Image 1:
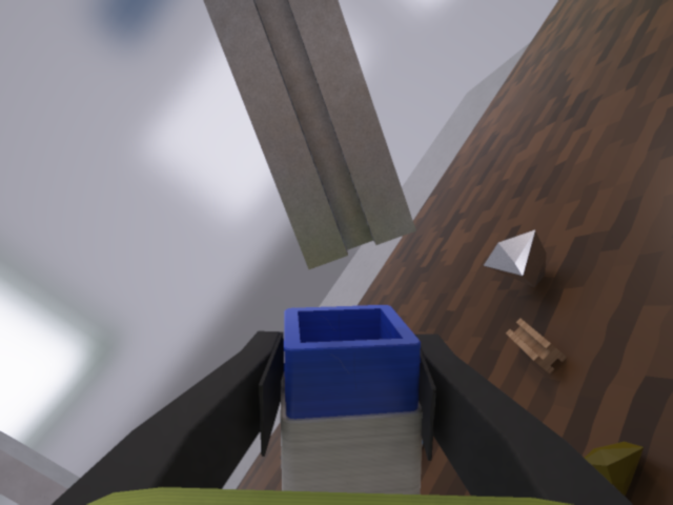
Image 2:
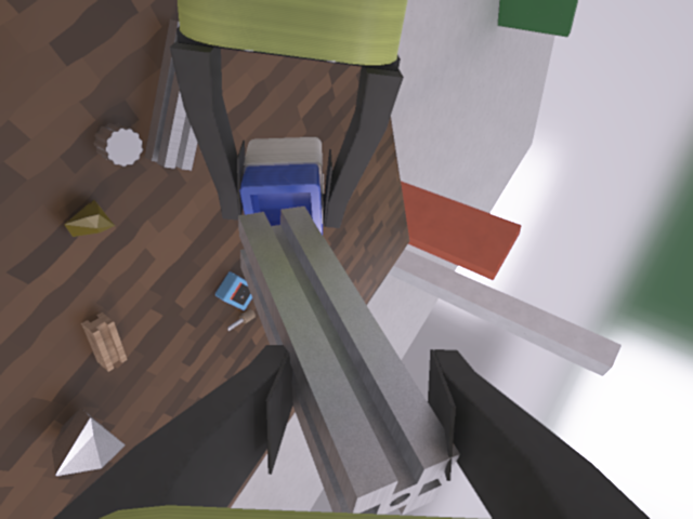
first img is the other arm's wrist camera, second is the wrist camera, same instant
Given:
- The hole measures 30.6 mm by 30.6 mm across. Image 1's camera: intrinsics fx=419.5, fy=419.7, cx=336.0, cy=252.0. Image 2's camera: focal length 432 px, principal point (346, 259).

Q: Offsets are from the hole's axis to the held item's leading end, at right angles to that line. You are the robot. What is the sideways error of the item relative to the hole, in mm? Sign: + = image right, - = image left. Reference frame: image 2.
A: -4.5 mm

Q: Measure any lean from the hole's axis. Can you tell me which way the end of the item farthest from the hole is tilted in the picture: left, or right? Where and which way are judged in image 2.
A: Right

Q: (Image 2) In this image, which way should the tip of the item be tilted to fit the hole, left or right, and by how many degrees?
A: Right, 20 degrees

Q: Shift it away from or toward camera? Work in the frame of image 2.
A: Away

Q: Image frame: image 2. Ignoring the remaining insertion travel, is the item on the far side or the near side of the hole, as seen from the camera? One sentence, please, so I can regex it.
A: It is on the near side.

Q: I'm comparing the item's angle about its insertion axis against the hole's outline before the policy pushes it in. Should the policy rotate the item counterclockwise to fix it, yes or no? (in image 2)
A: Yes.

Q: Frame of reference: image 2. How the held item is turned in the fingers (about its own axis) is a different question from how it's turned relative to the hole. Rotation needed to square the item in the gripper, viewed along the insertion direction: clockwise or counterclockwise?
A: Counterclockwise

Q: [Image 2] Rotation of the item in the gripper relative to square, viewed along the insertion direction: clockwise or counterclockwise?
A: Clockwise

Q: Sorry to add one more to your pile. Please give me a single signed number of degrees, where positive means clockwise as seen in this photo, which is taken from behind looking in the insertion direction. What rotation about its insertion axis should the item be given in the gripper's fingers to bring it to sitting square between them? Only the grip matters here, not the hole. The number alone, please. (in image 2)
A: -8
